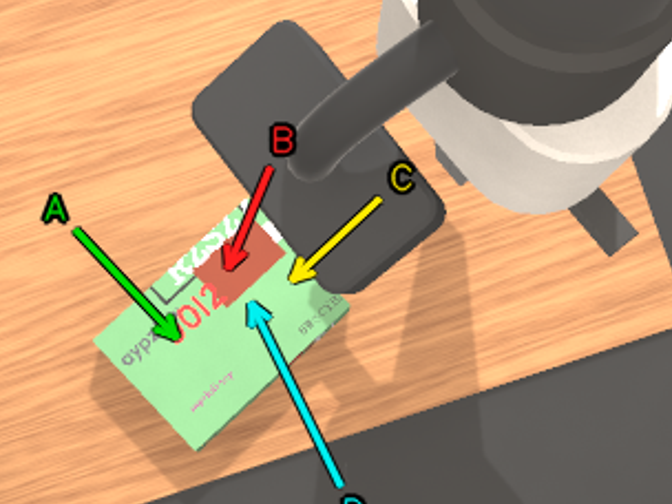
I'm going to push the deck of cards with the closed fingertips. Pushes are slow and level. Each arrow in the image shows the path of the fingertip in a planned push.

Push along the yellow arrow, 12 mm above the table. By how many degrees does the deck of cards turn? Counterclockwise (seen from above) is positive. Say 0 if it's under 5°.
0
